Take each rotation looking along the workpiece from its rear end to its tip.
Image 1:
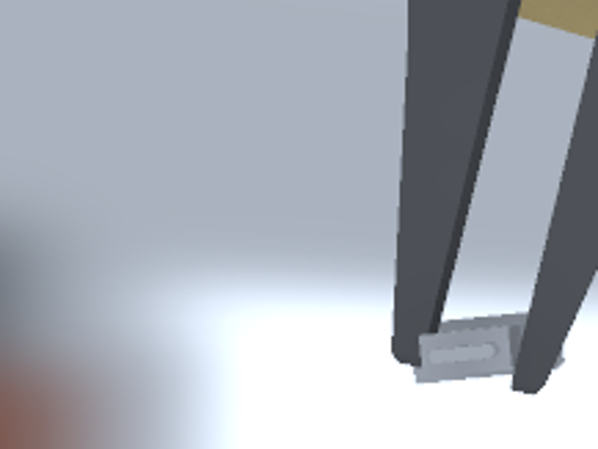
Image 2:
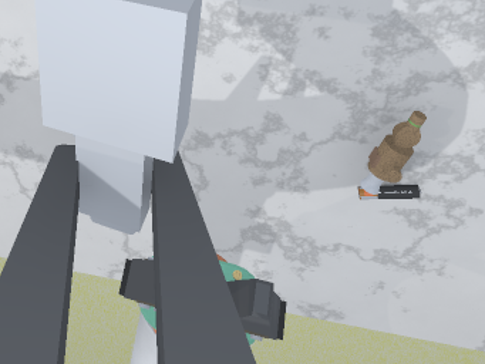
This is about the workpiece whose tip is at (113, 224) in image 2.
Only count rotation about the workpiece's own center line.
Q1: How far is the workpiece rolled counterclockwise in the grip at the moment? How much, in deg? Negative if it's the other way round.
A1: -20

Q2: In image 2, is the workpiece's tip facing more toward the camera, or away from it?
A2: Away

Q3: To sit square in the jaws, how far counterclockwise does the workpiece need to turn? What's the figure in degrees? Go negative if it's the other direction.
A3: +20
